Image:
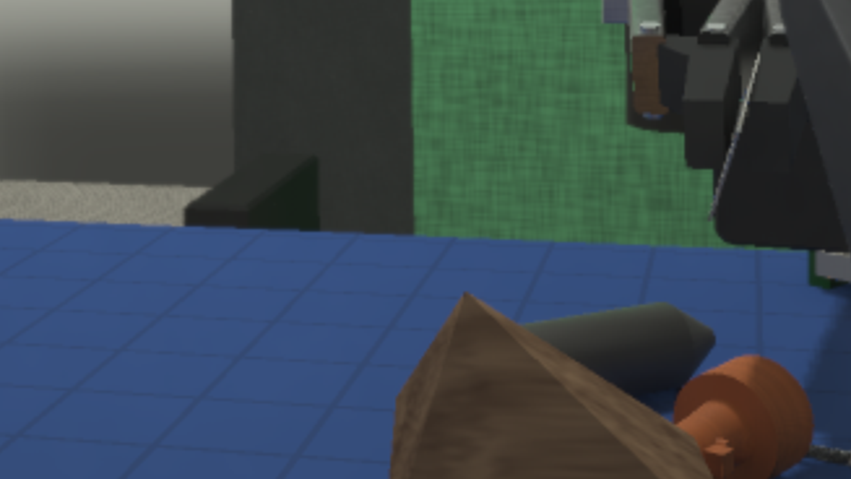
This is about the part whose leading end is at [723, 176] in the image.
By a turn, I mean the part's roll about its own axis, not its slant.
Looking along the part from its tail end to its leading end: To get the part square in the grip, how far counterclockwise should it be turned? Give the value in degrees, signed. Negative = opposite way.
-18
